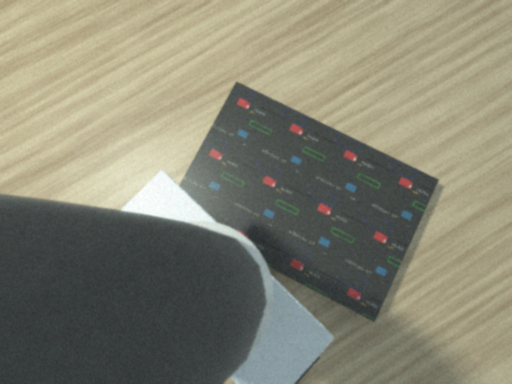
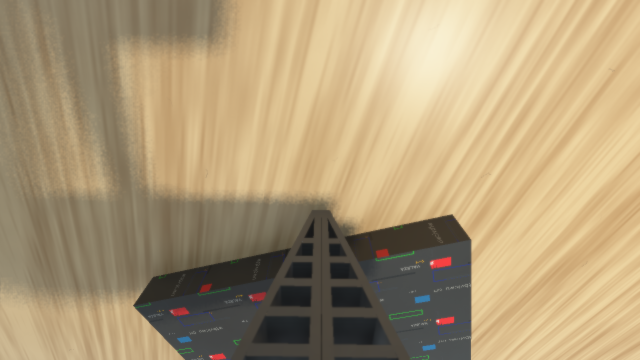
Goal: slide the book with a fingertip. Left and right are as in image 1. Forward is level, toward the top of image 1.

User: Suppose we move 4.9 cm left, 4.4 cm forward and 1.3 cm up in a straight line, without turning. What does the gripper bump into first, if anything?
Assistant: The book
